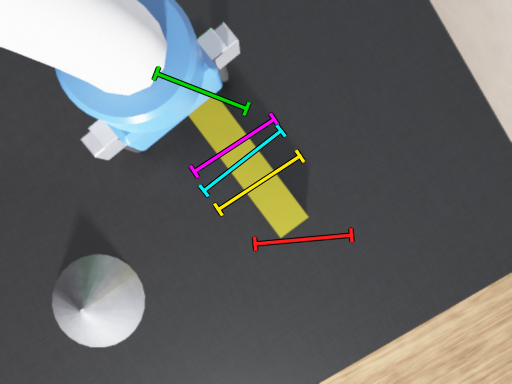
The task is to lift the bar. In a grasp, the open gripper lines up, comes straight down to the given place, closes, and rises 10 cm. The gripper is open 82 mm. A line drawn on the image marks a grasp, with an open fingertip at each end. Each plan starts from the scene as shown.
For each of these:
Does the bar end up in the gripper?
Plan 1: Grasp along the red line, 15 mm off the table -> No
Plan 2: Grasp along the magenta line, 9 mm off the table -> Yes
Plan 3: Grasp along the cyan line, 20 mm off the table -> Yes
